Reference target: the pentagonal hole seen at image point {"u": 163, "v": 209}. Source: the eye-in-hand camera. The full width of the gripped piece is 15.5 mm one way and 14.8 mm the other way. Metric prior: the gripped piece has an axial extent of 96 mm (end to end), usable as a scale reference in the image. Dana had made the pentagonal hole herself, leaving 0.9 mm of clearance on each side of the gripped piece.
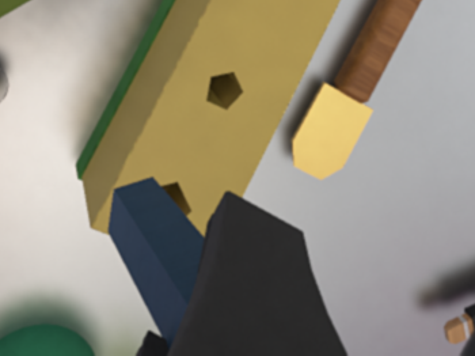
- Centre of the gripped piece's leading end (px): (137, 210)
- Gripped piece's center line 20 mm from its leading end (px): (157, 238)
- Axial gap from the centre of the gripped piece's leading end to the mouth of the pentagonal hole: 52 mm
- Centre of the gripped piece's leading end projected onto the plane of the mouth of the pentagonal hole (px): (114, 133)
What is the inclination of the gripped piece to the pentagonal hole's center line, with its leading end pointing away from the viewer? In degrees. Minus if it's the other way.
6.0
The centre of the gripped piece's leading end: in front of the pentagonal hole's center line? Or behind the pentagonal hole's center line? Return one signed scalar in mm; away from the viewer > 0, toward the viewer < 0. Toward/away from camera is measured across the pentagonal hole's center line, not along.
-29
